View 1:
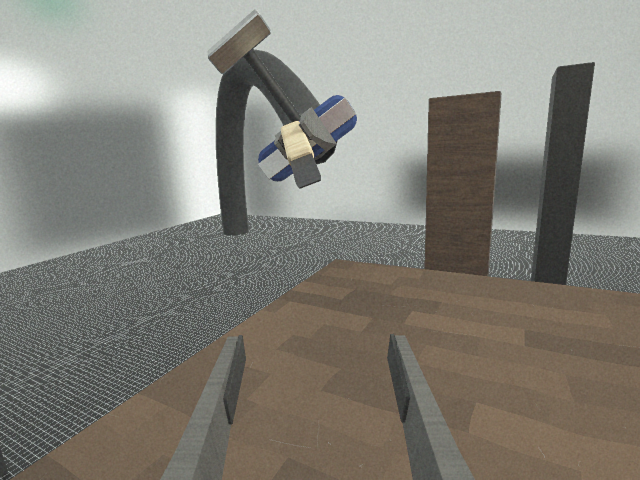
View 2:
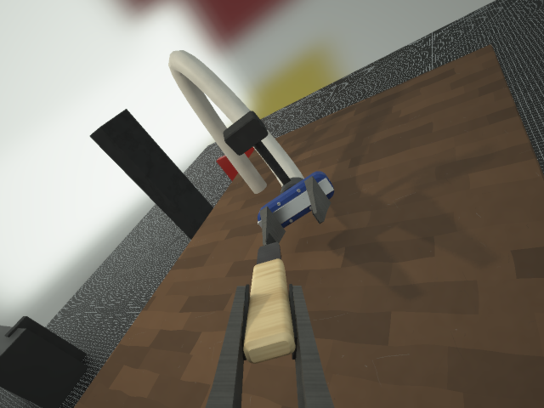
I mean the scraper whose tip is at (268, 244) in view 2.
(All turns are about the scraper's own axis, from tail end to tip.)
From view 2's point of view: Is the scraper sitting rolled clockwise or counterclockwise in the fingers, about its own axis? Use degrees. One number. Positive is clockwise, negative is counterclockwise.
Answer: -16

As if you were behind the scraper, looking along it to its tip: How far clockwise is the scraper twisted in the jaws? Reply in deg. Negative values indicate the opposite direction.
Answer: -16

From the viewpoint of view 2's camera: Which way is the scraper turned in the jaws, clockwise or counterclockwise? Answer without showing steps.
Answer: Counterclockwise
